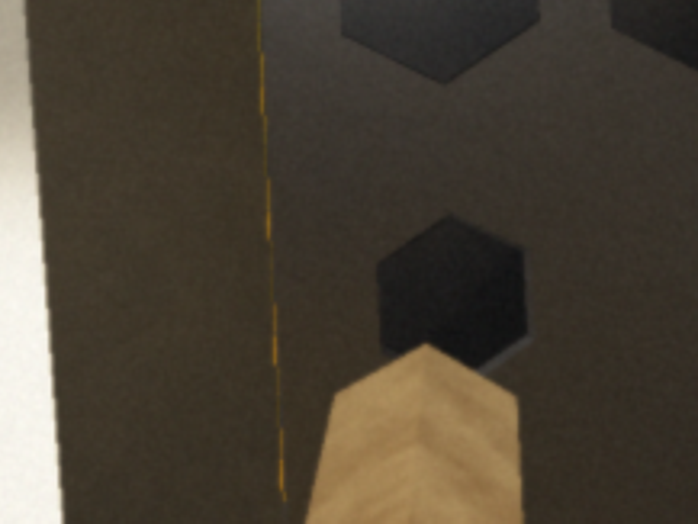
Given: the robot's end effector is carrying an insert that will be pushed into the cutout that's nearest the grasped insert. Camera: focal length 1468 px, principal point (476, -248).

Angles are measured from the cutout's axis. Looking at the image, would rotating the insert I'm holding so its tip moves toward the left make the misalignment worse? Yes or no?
No
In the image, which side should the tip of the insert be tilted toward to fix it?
Left
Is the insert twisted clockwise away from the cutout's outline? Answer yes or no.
Yes
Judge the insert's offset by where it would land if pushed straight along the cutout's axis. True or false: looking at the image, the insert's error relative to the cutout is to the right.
False
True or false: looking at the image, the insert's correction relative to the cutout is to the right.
True
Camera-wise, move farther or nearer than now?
Farther
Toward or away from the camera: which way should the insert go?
Away from the camera
